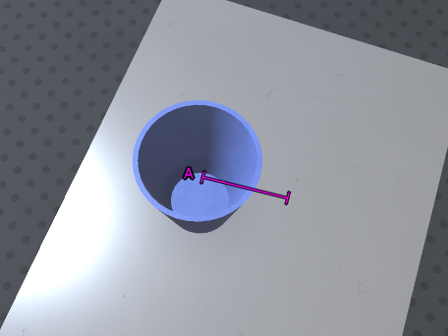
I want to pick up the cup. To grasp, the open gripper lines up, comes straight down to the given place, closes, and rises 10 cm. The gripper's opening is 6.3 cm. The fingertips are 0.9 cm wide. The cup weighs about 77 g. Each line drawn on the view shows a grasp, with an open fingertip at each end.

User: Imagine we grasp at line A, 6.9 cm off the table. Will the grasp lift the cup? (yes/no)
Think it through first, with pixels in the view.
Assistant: Open fingertips: [202, 177] and [287, 198]
Way in: clear.
The fingers overlap it by 2.8 cm from their tips.
Width at the pads: 0.7 cm
Once gripped, the pads press on it about 5° from head-on.
Weight: about 77 g
Center of mass: [199, 184], 3.9 cm horizontally from the middle of where it's gripped
The pads can hold that.
Answer: yes
